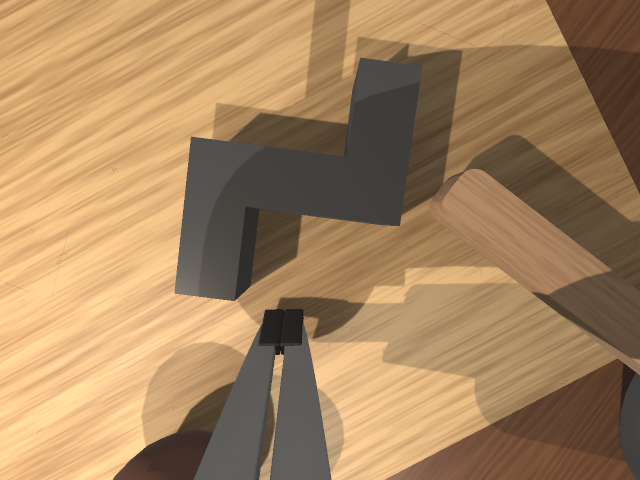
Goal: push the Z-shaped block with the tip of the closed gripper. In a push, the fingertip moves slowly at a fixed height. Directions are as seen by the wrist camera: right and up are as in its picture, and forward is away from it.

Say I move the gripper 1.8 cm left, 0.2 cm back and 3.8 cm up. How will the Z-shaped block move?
It slides, and turns clockwise by about 15° (seen from above).

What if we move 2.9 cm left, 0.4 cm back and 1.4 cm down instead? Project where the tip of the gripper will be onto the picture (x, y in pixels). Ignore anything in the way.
(221, 347)
